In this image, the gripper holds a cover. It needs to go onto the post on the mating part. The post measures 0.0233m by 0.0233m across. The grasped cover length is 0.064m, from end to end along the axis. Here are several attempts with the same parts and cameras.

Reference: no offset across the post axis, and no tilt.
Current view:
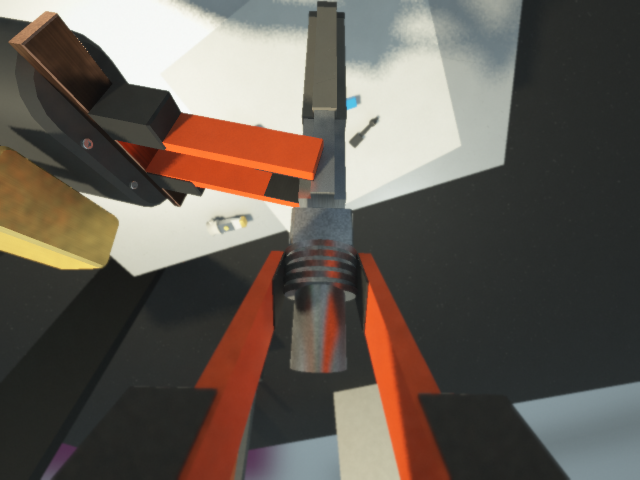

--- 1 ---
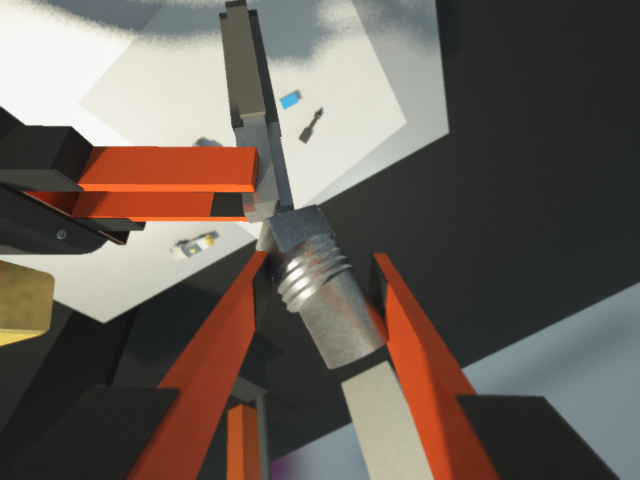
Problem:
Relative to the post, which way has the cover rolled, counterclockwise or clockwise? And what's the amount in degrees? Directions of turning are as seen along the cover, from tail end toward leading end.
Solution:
21° clockwise
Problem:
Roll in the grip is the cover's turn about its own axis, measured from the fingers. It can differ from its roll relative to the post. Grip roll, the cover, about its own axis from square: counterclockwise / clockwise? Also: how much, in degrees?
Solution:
22° clockwise
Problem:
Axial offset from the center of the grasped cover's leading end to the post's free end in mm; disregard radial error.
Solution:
7.1 mm

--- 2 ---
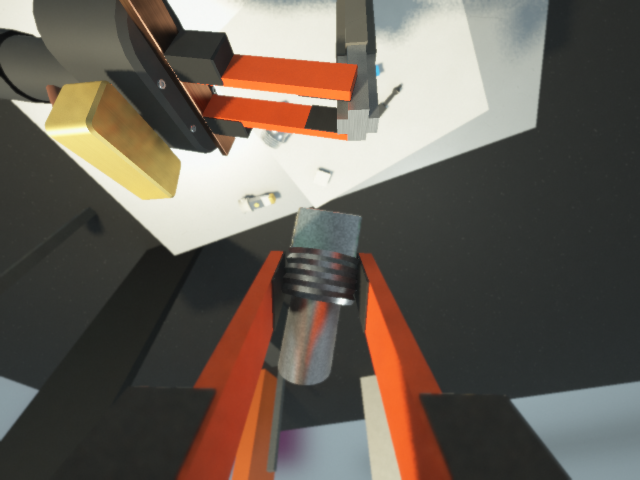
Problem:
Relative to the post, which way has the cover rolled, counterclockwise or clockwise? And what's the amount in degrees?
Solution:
3° clockwise
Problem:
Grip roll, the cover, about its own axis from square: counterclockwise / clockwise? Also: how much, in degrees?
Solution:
3° counterclockwise
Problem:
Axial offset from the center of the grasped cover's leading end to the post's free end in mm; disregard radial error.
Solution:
60.9 mm

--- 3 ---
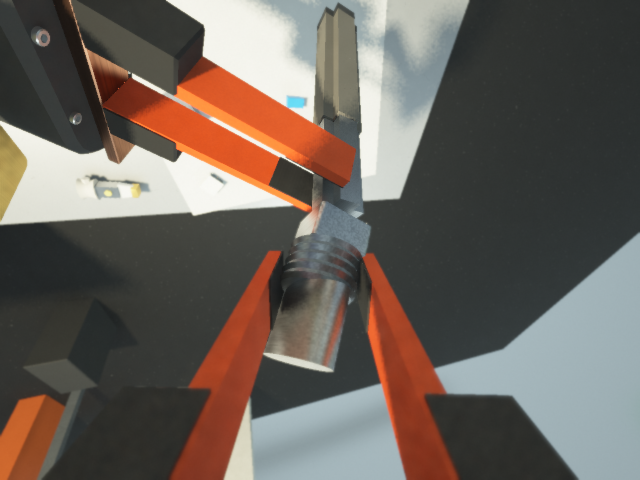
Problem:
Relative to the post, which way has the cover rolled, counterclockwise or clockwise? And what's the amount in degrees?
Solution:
0°
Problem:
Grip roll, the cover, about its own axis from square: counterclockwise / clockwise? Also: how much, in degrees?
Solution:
28° clockwise
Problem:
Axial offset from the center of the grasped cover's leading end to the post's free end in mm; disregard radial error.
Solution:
5.7 mm

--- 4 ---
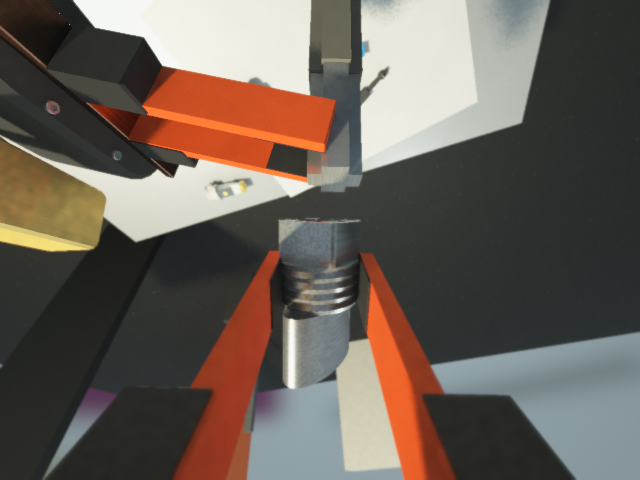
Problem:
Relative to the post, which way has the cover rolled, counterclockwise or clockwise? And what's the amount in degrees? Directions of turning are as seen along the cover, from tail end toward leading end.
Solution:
30° counterclockwise
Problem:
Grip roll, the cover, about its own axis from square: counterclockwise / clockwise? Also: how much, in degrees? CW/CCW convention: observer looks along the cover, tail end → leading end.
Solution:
30° counterclockwise
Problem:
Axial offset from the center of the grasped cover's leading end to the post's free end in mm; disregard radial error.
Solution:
16.6 mm

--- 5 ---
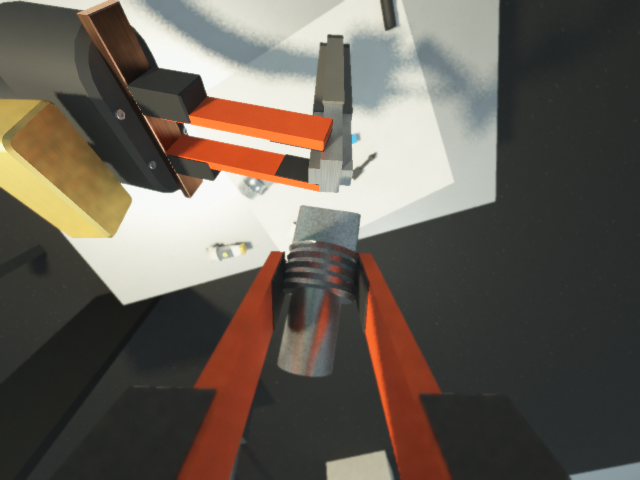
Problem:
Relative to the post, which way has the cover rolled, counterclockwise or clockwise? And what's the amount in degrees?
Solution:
1° counterclockwise
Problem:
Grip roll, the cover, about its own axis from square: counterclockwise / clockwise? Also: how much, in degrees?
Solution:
1° counterclockwise
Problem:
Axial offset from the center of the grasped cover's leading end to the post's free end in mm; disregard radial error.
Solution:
28.0 mm
